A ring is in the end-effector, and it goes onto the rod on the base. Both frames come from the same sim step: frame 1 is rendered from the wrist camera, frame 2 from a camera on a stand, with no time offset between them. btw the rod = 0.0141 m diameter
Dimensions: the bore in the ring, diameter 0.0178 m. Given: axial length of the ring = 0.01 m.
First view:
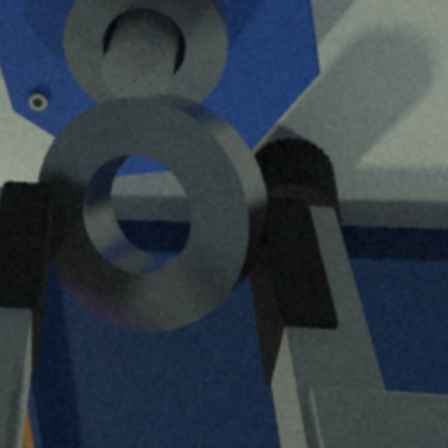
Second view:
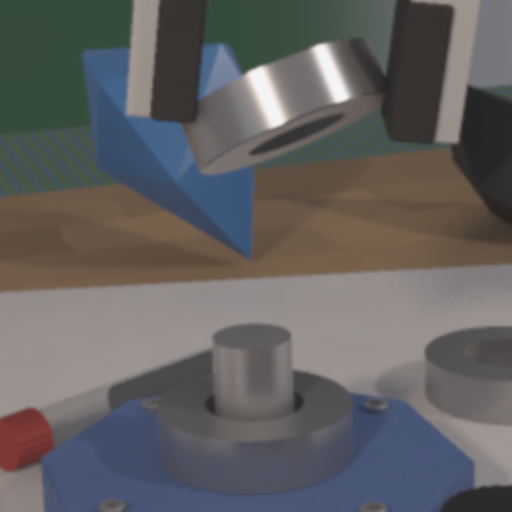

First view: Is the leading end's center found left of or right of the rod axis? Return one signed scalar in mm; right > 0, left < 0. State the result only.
9.3
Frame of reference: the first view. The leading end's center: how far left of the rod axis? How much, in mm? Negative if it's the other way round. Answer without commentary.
-9.3
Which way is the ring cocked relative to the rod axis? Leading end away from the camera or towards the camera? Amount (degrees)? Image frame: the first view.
Away, 18.5°
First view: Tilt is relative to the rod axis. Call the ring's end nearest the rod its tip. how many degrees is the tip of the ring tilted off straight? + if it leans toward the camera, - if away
-18.5°
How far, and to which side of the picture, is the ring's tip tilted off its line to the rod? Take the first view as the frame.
22.0° to the right
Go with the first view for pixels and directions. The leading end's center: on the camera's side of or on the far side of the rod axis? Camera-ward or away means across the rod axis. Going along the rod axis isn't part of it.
Far side
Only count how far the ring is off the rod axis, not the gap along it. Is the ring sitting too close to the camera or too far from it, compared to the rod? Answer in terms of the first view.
Too far
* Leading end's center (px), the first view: [161, 202]
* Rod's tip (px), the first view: [136, 72]
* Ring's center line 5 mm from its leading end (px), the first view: [148, 208]
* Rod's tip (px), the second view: [251, 336]
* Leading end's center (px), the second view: [296, 134]
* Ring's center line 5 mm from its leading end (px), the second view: [285, 107]
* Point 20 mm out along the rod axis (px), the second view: [247, 227]
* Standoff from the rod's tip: 37.0 mm
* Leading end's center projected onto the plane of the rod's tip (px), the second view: [303, 341]
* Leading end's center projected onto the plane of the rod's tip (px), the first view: [179, 95]
